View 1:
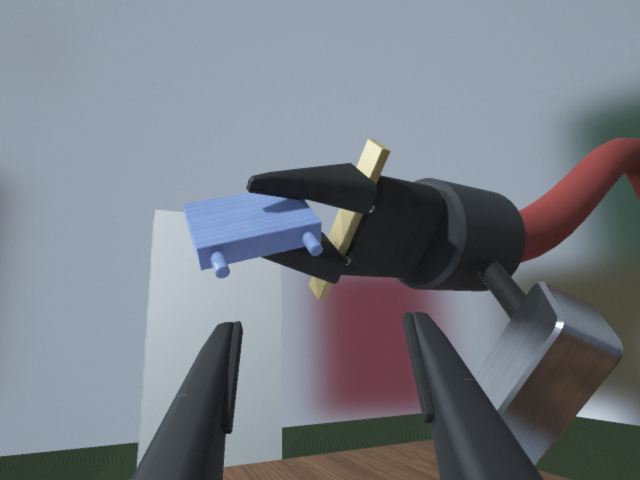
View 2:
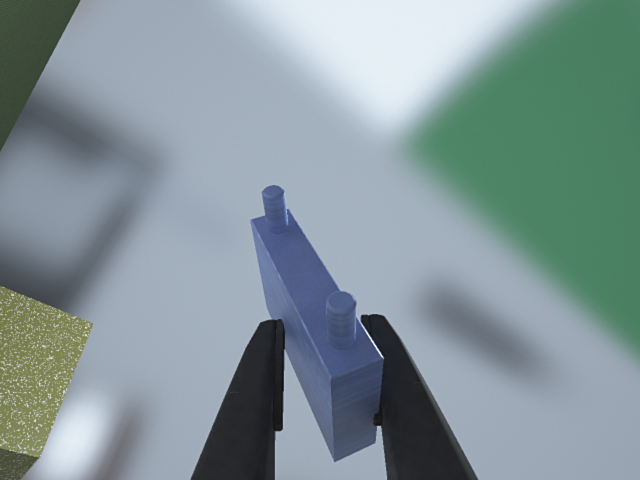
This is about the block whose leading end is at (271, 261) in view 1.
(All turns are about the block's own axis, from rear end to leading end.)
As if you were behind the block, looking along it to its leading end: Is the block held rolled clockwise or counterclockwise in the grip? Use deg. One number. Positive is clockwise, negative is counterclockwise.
21
